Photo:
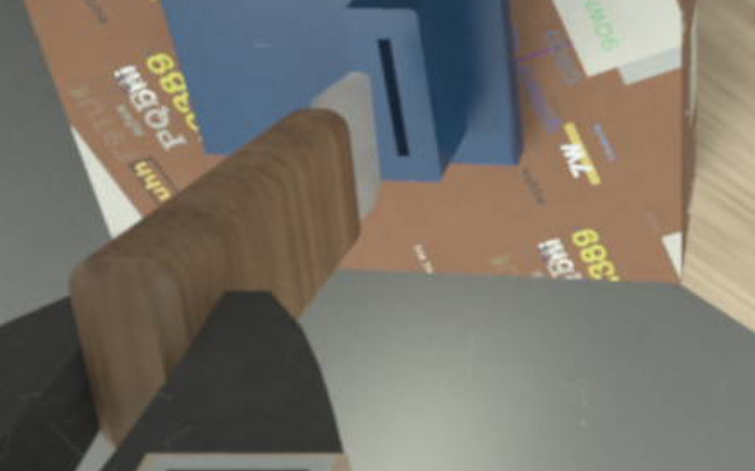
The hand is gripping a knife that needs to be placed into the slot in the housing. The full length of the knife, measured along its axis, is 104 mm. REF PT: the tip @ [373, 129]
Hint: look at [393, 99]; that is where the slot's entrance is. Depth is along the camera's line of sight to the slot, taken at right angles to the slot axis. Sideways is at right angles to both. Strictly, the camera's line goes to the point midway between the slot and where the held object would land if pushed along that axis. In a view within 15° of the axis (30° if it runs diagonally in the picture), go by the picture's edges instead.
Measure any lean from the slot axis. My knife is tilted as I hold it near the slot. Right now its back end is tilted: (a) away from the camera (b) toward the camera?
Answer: b
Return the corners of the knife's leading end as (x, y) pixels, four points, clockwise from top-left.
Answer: [365, 76], [369, 76], [380, 180], [376, 180]
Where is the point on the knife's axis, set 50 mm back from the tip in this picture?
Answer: [293, 208]
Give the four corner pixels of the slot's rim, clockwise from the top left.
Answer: [376, 38], [390, 39], [410, 156], [397, 156]
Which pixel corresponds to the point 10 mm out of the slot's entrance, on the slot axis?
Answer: [378, 121]
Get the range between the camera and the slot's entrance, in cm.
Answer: 22.7 cm
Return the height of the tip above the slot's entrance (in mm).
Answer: 14.2 mm
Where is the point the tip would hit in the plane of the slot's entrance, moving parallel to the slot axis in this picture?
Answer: [394, 98]
